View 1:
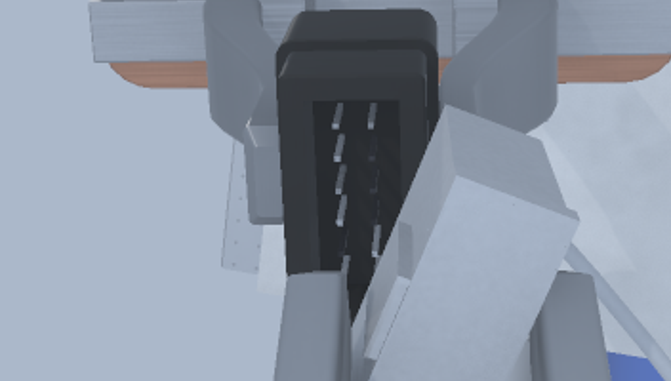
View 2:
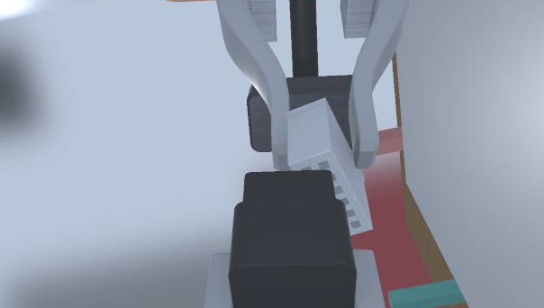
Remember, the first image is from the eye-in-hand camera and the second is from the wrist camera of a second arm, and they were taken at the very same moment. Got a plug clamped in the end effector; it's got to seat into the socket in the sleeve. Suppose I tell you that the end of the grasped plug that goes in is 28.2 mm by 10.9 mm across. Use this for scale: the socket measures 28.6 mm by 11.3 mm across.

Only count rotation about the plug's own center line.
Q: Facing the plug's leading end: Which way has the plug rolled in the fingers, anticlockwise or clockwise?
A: Anticlockwise

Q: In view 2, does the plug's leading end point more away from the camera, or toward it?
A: Toward
